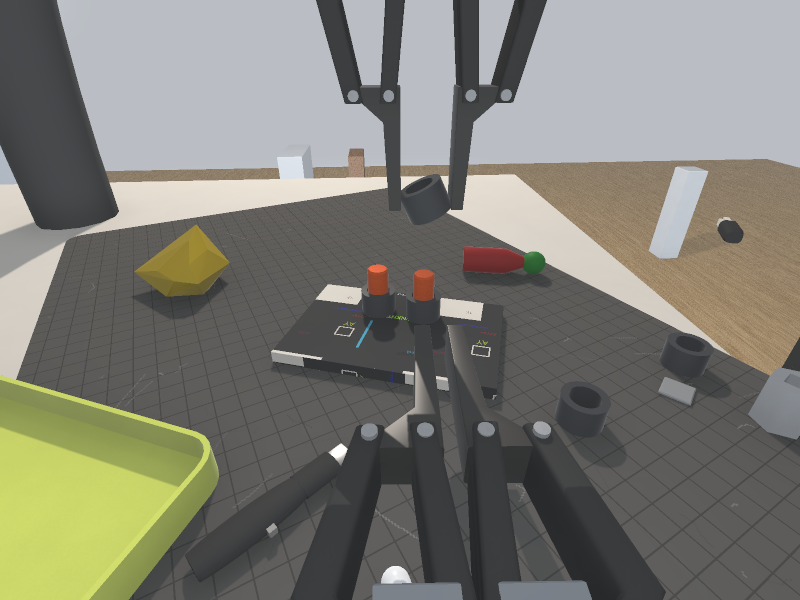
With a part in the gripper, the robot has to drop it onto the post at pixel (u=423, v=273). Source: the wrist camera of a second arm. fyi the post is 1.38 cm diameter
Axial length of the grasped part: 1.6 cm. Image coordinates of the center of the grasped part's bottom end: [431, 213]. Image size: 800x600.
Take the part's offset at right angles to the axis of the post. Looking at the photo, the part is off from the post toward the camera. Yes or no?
Yes
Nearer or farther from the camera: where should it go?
farther
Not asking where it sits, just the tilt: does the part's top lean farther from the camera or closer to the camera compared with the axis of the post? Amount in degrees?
closer, 3°
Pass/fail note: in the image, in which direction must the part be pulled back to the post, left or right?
Left
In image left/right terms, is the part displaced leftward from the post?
No
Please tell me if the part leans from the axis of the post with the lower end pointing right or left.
right
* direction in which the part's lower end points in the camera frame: [0.43, 0.77, 0.47]
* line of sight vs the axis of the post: 63°
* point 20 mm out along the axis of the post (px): [424, 244]
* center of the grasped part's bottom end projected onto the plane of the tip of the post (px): [428, 298]
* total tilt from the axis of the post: 26°
